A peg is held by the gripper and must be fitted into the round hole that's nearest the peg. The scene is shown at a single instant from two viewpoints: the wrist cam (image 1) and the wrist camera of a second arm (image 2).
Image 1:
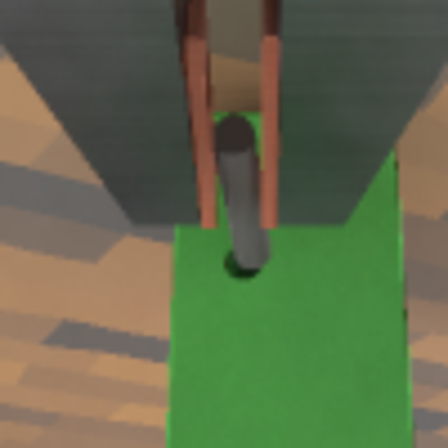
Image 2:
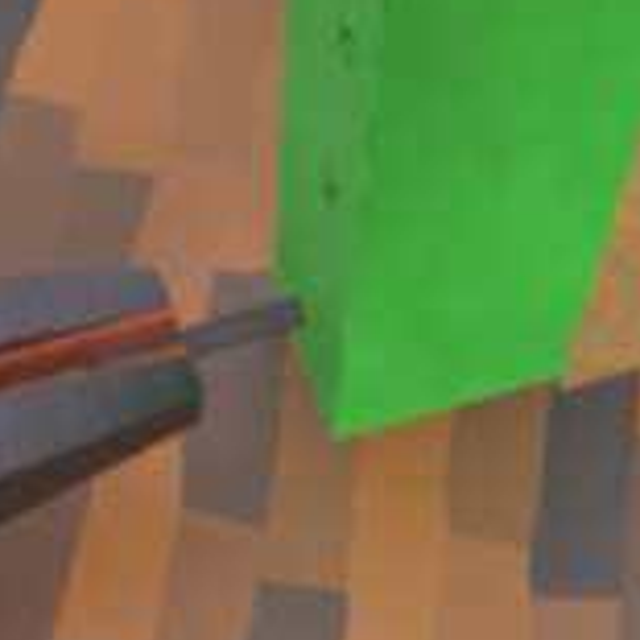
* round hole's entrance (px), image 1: (243, 262)
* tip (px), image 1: (253, 252)
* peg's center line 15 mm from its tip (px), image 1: (243, 197)
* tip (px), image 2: (299, 310)
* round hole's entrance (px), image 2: (320, 312)
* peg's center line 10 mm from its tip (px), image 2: (228, 331)
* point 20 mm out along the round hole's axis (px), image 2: (175, 352)
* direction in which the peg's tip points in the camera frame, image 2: [0.93, -0.31, 0.20]
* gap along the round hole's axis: 2.6 mm
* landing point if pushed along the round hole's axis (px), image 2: (317, 305)
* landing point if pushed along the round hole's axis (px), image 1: (253, 262)
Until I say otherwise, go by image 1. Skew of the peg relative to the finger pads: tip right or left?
right
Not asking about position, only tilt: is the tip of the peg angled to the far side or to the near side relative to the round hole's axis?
far side
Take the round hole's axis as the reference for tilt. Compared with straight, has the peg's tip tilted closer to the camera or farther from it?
Farther from the camera.
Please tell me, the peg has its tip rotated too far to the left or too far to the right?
Too far to the right.
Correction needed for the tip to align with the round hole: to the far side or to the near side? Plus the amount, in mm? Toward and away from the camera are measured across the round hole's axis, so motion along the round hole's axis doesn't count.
0.0 mm
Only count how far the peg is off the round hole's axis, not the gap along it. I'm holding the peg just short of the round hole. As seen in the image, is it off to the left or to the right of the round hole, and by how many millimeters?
To the right, 1.1 mm
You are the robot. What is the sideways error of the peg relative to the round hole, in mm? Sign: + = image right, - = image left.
+1.1 mm
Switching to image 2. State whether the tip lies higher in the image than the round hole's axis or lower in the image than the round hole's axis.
higher
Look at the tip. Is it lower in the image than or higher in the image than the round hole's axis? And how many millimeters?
higher, 0.9 mm
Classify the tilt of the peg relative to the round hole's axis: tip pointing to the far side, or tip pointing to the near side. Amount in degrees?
far side, 4.5 deg
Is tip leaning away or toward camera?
away
